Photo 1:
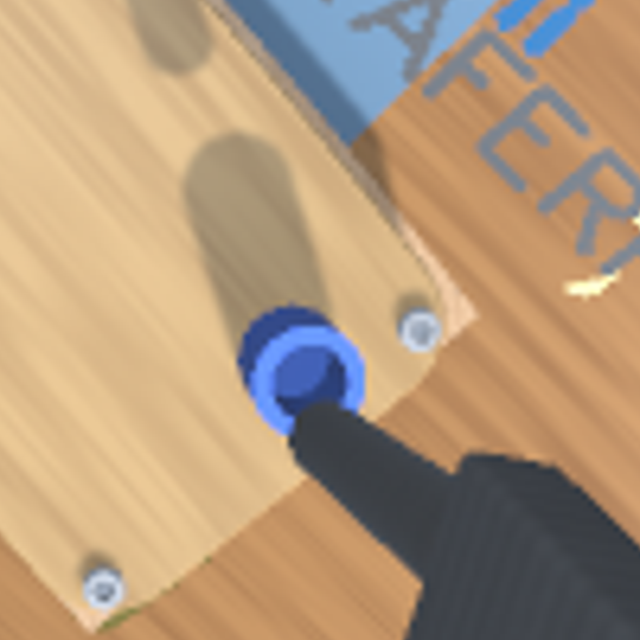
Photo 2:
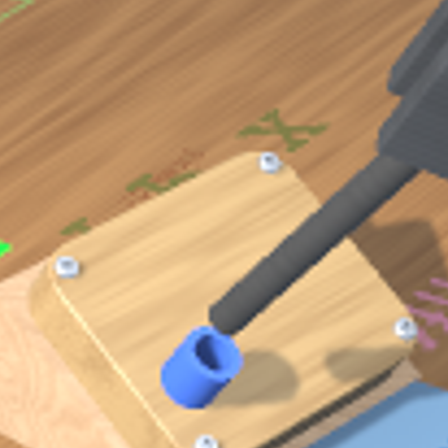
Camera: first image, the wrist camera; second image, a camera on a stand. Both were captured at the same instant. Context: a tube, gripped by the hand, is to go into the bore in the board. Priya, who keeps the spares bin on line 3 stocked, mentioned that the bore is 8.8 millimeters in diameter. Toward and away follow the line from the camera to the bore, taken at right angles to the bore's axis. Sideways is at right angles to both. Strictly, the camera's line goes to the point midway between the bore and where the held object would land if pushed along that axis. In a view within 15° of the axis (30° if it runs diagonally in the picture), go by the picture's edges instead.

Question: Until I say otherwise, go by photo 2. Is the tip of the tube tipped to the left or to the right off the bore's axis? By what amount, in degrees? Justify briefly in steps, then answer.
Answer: Tip at (224, 319)
50 mm back along its center line: (356, 201)
If it were straight, that would be at (332, 191)
The difference has a component of 24.9 px to the right
At about 5.16 px/mm, that's 24.9 / 5.16 = 4.8 mm
Its rear end leans asin(4.8 / 50) = 6° that way, so its tip points to the left
Final answer: Left, 6°
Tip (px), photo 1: (325, 438)
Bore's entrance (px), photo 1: (309, 383)
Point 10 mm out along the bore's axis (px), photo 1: (326, 404)
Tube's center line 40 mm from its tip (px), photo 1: (424, 516)
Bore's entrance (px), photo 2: (213, 353)
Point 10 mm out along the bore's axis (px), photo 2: (233, 329)
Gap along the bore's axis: 12.2 mm
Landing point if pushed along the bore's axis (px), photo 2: (200, 348)
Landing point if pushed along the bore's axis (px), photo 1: (305, 410)

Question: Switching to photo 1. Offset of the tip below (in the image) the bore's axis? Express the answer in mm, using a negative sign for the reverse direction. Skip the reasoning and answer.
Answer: +3.1

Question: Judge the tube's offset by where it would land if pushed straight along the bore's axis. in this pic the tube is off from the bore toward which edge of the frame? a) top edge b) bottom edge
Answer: b
